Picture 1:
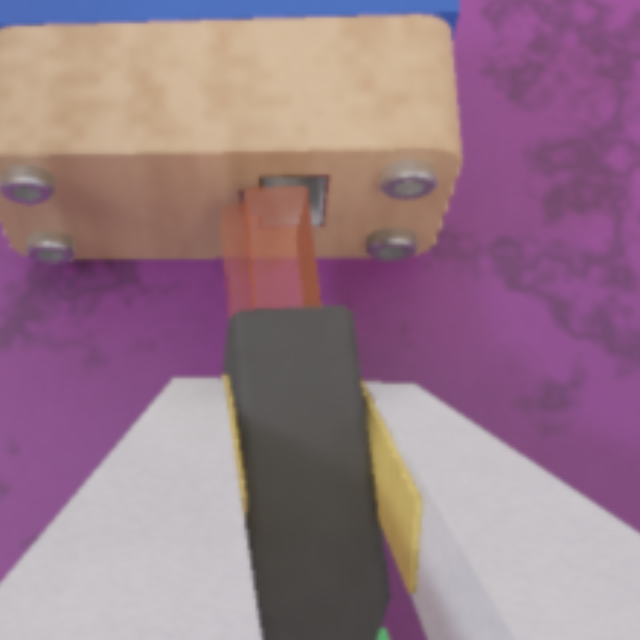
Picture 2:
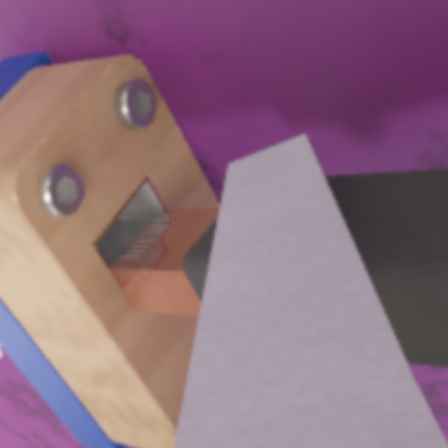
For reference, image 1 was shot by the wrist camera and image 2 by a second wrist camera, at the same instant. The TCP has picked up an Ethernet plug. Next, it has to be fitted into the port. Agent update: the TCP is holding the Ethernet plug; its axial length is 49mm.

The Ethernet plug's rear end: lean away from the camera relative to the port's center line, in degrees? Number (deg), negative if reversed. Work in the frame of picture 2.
-5
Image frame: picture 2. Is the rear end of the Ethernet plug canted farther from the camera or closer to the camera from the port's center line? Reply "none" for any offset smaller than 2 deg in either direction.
closer
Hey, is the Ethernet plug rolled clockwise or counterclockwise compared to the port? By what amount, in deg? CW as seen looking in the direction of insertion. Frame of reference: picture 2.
clockwise, 4 deg
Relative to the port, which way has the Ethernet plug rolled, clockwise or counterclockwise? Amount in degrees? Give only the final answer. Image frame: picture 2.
clockwise, 4 deg
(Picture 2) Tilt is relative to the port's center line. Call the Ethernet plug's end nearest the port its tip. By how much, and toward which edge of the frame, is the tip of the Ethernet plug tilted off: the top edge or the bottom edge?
2° toward the bottom edge
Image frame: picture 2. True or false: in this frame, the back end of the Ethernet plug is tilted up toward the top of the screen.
True
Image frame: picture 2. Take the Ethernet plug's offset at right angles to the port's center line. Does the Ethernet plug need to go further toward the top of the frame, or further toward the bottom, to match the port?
Further toward the top
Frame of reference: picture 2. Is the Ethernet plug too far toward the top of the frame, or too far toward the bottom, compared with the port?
Too far toward the bottom
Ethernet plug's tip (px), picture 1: [271, 212]
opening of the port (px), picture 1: [292, 202]
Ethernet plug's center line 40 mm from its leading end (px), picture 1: [309, 575]
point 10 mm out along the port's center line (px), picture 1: [294, 282]
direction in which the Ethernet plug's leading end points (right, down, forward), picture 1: [-0.04, -0.90, 0.44]
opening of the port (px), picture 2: [134, 232]
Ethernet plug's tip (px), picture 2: [148, 259]
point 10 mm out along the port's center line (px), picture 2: [195, 234]
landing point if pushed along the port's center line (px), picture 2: [134, 258]
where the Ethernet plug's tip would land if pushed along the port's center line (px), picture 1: [271, 193]
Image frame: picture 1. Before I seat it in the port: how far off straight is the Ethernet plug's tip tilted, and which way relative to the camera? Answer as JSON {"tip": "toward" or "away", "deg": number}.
{"tip": "away", "deg": 2}
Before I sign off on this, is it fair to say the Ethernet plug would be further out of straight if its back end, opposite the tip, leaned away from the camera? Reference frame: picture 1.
No
